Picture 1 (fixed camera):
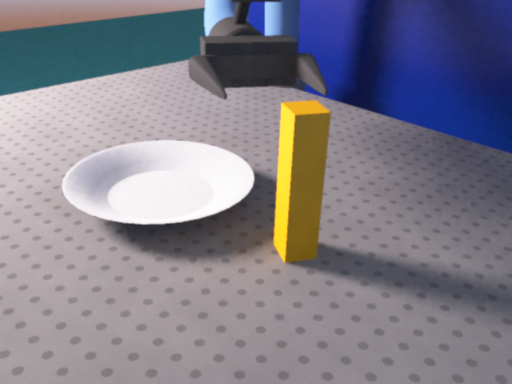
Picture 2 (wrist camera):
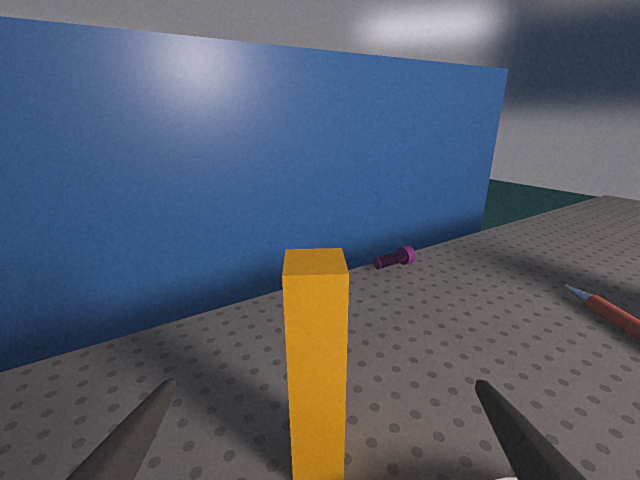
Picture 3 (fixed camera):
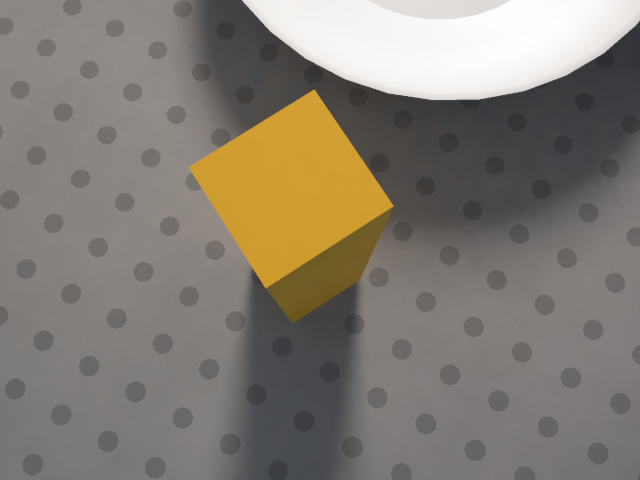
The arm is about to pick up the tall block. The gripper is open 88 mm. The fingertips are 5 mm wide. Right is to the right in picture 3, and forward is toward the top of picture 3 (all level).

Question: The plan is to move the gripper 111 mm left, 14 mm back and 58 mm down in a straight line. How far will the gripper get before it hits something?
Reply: About 76 mm
